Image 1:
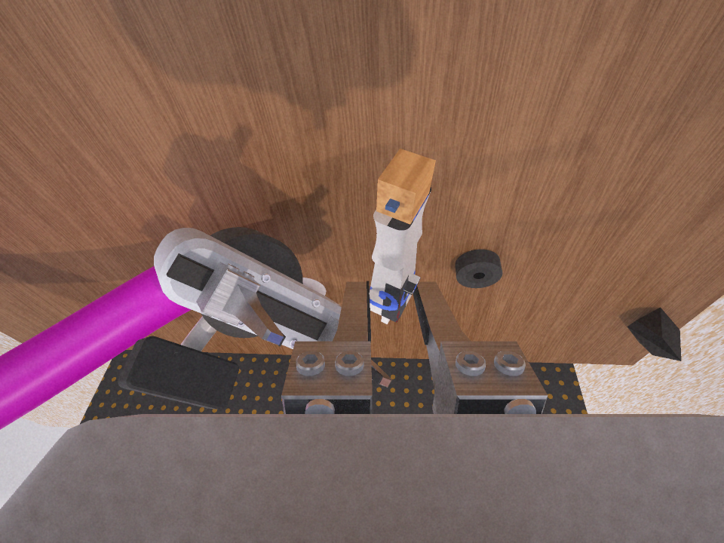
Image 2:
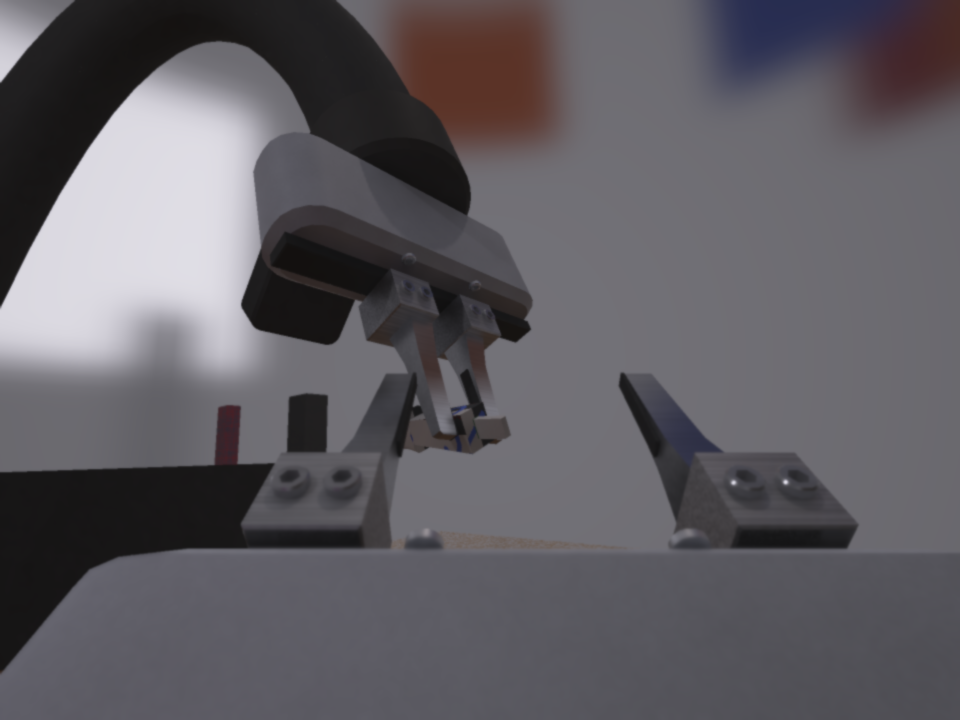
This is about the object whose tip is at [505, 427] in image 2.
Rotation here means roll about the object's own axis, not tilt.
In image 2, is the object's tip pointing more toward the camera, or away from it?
toward

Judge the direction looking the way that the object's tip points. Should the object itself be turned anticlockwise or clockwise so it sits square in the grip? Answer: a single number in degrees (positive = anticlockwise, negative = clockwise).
28

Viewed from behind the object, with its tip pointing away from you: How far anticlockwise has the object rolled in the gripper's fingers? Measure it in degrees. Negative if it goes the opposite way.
-28
